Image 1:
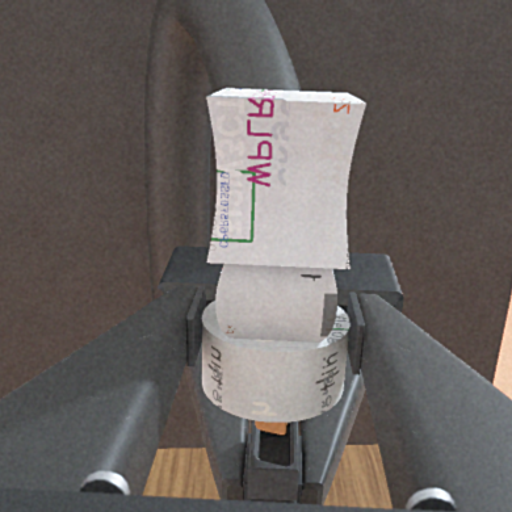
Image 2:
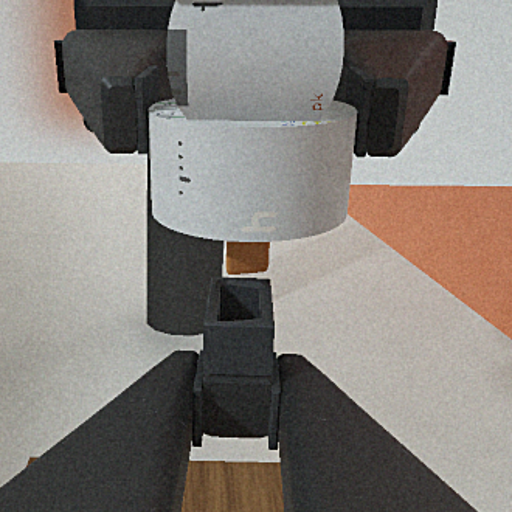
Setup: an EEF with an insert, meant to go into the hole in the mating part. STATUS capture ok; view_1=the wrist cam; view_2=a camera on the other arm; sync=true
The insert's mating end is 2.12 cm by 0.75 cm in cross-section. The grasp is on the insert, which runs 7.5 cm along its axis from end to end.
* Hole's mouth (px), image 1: (274,434)
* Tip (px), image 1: (271,410)
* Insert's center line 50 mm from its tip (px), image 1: (280,217)
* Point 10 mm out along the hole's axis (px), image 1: (276,403)
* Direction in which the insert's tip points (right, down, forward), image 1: [-0.04, 0.92, 0.39]
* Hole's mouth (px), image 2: (240,298)
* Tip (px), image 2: (247,255)
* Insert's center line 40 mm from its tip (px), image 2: (254,14)
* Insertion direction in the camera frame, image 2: [-0.01, 0.90, 0.43]
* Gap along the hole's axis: 8.3 mm
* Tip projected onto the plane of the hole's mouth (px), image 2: (245,297)
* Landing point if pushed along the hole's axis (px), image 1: (270,436)

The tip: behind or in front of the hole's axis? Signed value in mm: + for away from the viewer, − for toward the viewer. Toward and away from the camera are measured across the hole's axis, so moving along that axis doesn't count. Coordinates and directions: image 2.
0.8

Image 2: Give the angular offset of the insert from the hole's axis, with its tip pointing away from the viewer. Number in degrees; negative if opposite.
3.2

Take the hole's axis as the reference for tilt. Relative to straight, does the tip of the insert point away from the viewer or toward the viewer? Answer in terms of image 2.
away

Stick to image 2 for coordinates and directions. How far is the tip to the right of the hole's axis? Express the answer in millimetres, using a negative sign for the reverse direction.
1.1

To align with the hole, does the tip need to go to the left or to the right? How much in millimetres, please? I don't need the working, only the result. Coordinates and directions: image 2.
Left, 1.1 mm

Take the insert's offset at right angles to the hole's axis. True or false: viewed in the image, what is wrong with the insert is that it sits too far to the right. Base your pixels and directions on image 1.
False

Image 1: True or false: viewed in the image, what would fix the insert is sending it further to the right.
True

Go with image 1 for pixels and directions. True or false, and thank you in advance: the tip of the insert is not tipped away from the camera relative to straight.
True

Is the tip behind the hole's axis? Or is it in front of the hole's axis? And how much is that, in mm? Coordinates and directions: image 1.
In front, 0.8 mm

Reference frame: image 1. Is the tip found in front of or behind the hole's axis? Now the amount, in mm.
In front, 0.8 mm
